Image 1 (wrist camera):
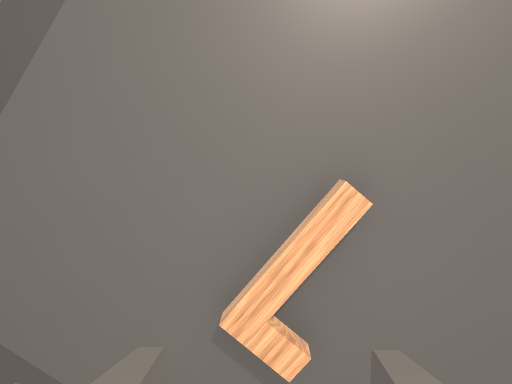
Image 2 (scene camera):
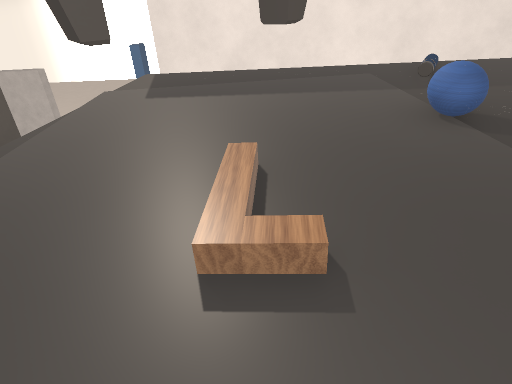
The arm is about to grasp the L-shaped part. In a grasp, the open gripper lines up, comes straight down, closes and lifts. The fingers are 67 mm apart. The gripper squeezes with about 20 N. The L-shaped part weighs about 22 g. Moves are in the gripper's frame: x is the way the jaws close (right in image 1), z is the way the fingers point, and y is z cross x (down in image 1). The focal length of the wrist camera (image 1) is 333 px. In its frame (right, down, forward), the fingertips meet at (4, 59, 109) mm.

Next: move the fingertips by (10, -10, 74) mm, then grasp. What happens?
It's held firmly, and lifts cleanly.
